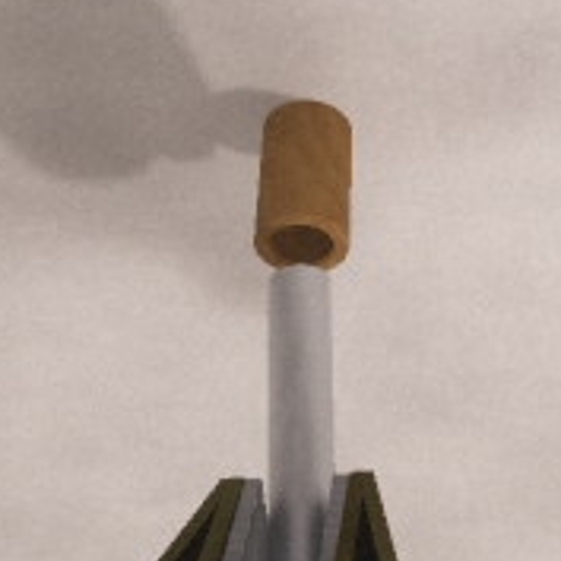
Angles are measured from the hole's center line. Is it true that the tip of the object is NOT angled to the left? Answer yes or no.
no
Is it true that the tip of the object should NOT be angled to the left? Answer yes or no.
yes
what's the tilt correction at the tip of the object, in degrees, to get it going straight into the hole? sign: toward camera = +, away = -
-9°
